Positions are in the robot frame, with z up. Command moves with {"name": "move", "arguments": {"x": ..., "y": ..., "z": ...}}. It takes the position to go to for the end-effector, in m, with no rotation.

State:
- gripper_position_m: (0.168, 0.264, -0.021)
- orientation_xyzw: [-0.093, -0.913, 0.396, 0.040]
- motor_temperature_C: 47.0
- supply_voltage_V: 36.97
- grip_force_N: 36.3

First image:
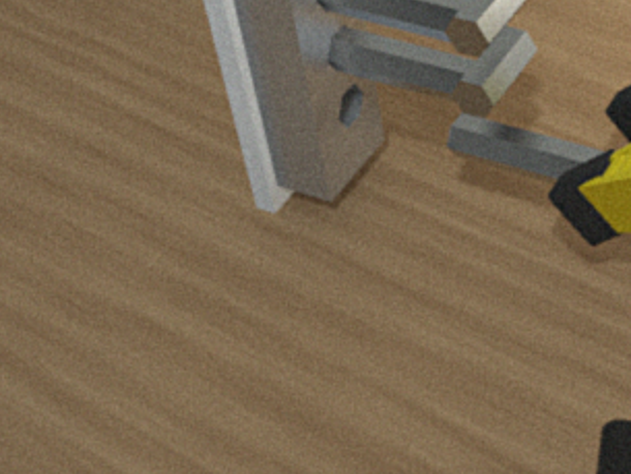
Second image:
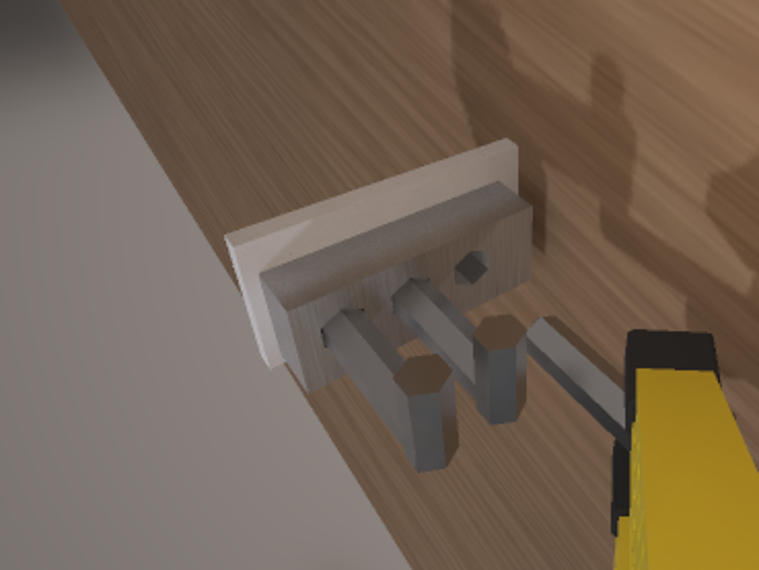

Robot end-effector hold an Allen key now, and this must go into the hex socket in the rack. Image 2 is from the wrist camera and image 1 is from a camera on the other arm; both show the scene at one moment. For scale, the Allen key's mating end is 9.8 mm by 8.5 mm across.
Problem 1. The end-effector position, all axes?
(0.168, 0.264, -0.021)
